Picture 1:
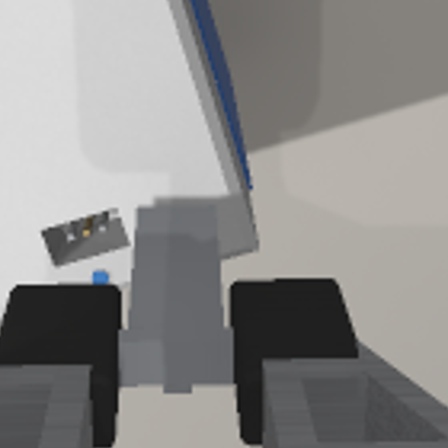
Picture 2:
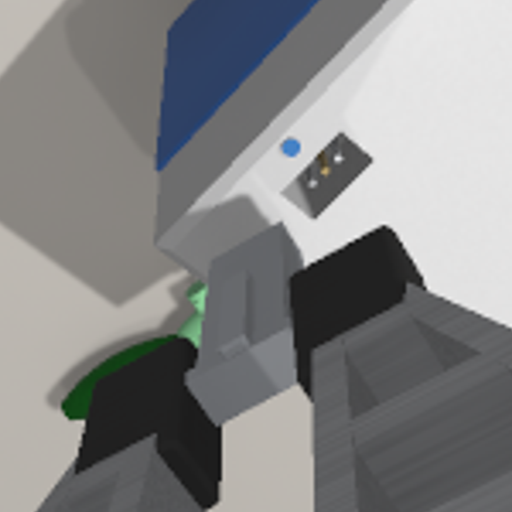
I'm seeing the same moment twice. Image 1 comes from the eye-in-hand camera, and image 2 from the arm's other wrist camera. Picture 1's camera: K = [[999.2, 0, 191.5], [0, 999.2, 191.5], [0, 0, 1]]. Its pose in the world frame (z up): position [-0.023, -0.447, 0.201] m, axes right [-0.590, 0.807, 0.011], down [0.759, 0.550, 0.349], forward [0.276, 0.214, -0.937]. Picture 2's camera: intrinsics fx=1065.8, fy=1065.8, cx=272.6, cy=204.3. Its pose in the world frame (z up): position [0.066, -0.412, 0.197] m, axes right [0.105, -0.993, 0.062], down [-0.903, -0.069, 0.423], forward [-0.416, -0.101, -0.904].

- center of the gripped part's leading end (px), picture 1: (176, 222)
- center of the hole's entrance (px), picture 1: (85, 238)
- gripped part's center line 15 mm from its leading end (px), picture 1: (176, 292)
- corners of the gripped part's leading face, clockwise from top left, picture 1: (136, 205), (215, 204), (215, 238), (138, 239)
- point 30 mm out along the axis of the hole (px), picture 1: (55, 368)
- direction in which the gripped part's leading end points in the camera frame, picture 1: [-0.01, -0.45, 0.89]
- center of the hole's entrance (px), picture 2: (327, 176)
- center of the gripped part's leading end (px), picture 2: (256, 256)
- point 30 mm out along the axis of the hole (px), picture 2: (366, 321)
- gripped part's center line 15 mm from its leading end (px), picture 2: (254, 316)
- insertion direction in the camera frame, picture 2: [-0.06, -0.42, 0.90]
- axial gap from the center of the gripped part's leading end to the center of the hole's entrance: 2.6 mm
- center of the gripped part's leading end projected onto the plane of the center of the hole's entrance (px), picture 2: (255, 245)
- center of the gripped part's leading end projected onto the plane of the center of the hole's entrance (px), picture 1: (176, 213)
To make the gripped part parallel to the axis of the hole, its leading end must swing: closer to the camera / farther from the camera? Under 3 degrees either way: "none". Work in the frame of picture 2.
closer
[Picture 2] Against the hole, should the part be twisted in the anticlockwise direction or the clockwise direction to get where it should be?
anticlockwise
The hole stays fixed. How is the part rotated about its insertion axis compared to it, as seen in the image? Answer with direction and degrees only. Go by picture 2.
clockwise 17 degrees
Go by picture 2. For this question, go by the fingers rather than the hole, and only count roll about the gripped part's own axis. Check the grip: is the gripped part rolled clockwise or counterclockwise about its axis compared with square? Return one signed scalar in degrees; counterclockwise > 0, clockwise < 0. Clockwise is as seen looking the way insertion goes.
0
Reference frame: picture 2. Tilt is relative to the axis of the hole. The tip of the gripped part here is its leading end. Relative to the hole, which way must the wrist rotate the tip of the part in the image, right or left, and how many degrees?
Left, 2 degrees
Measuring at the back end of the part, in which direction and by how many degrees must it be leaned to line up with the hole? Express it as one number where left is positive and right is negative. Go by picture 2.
-2°
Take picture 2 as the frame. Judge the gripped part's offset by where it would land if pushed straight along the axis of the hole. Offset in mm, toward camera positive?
-6.7 mm
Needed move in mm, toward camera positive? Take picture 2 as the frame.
6.7 mm
